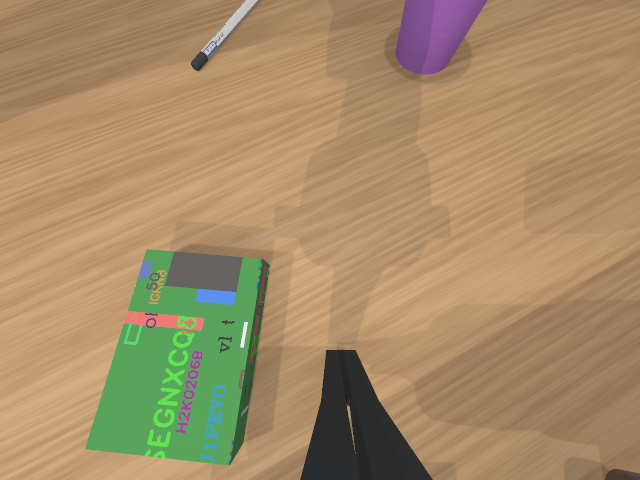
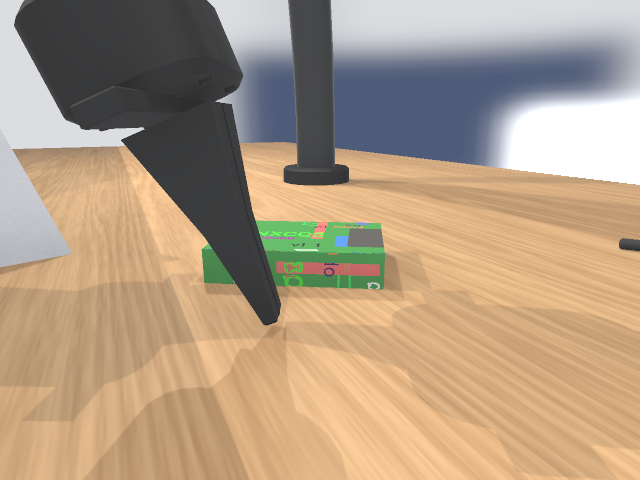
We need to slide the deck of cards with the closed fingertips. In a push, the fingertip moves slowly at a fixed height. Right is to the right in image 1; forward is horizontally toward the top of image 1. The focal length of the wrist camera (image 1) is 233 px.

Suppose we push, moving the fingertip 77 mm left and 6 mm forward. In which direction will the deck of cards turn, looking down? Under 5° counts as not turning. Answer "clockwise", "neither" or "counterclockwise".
neither
